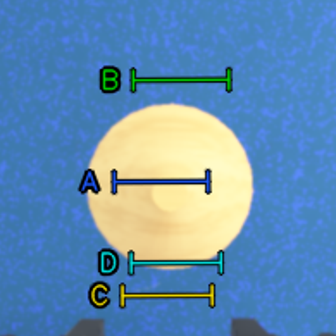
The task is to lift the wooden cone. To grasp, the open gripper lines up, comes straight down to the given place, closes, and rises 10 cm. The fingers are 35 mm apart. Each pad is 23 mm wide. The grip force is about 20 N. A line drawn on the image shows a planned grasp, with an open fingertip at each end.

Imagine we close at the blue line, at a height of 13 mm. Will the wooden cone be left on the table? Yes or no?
Yes
